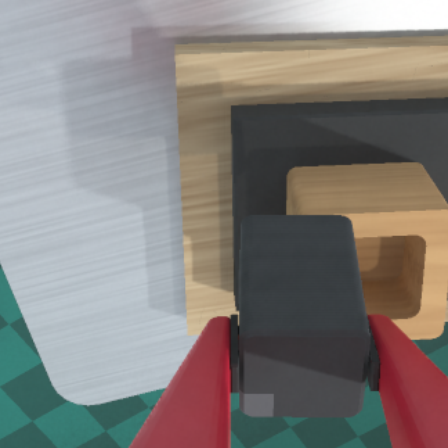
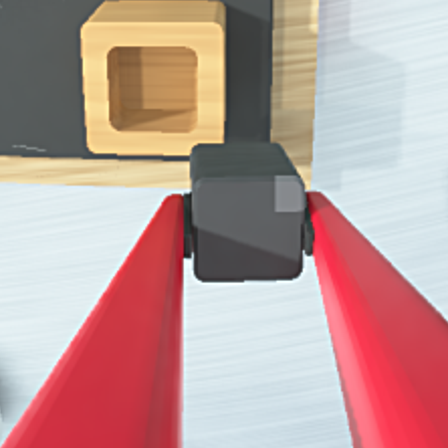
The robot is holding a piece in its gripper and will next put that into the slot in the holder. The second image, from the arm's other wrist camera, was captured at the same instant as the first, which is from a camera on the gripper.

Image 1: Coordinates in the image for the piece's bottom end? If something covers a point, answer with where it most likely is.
[294, 255]
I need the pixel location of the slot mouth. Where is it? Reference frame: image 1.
[375, 279]
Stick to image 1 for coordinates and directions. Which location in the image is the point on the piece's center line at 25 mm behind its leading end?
[301, 358]
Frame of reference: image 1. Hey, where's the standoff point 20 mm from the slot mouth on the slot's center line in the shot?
[398, 336]
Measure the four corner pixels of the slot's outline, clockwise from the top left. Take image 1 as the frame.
[328, 239], [427, 234], [419, 318], [325, 323]
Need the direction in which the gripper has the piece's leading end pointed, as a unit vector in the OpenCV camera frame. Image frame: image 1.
[0.01, -0.57, 0.82]
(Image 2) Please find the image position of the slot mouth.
[152, 90]
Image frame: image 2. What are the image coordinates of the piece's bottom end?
[236, 187]
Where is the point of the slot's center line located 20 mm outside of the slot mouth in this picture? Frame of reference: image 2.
[141, 121]
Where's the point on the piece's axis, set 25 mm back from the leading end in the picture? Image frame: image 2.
[247, 224]
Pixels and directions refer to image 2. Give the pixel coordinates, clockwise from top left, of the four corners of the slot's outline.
[105, 46], [197, 46], [198, 133], [110, 131]
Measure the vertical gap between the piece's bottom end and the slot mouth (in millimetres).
15.8 mm
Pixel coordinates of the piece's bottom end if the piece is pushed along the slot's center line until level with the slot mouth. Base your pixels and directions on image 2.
[237, 157]
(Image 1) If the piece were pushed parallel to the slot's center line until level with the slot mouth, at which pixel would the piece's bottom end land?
[284, 215]
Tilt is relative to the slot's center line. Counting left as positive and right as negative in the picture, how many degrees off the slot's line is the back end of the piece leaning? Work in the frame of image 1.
8°
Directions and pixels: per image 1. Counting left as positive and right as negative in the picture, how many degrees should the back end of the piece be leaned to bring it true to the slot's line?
-8°
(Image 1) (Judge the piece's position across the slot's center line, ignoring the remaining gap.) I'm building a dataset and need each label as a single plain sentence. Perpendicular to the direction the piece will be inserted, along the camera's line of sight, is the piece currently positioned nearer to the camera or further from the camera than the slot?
It is positioned nearer to the camera.
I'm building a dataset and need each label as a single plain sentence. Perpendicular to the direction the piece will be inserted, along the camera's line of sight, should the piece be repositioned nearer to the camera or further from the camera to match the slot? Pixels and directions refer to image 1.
It should be repositioned further from the camera.
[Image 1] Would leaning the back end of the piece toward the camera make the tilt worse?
No
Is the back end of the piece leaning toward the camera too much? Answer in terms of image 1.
No
